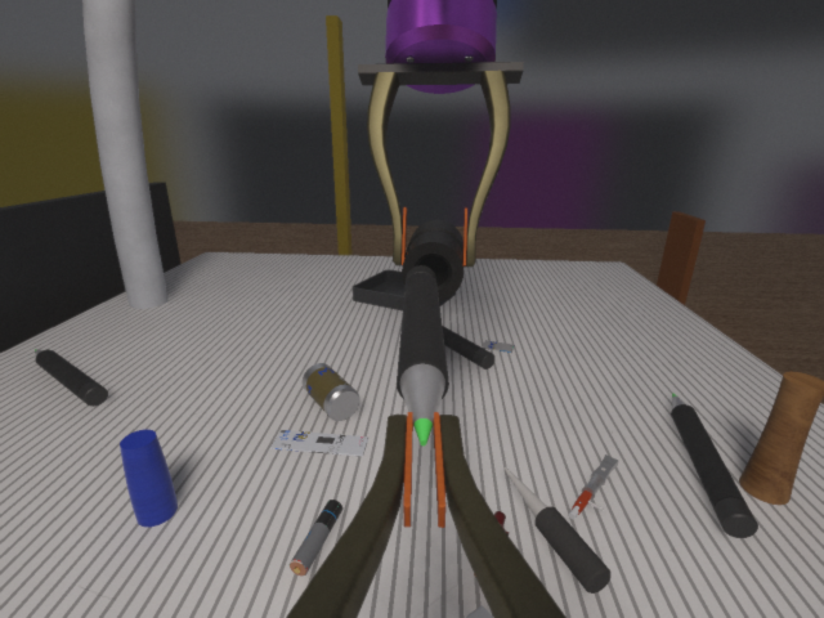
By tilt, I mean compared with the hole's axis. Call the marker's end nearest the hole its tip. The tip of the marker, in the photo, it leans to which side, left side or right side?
left
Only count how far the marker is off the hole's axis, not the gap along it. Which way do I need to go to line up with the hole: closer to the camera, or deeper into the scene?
Closer to the camera.
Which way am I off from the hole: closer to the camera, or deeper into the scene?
Deeper into the scene.
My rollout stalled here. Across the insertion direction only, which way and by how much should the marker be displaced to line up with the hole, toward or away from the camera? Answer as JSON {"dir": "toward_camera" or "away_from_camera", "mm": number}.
{"dir": "toward_camera", "mm": 5.3}
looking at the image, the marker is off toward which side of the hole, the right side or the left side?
the left side
